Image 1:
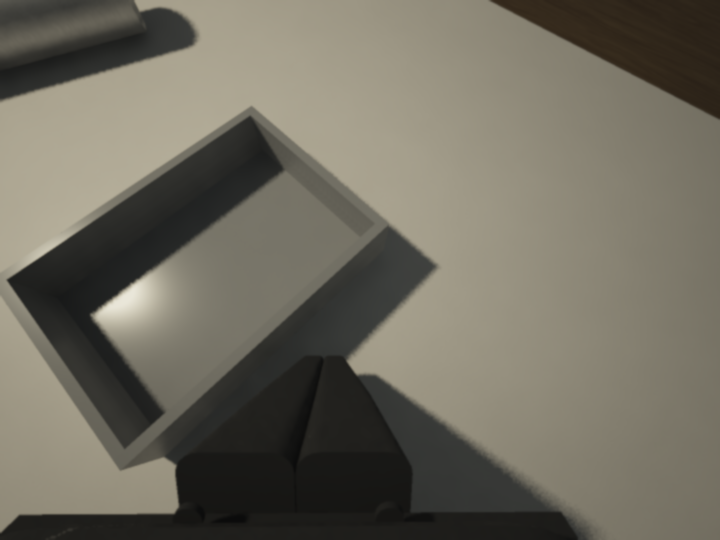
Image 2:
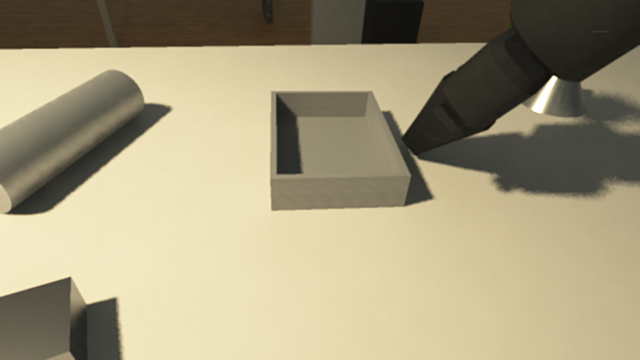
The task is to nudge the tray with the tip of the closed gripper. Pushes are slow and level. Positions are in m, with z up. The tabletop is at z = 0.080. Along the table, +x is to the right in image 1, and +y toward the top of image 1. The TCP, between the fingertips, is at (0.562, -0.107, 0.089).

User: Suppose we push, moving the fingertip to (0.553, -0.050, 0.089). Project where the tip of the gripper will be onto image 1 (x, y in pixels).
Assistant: (307, 239)

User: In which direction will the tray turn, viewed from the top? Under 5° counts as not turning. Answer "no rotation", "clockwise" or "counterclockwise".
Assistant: counterclockwise

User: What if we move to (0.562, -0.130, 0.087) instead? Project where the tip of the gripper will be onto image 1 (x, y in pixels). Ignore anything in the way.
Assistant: (322, 441)

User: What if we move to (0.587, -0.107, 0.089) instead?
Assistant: (388, 375)

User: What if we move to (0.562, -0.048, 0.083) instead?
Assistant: (329, 241)

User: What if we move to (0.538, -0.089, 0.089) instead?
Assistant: (263, 327)

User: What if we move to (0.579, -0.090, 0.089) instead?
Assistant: (367, 329)
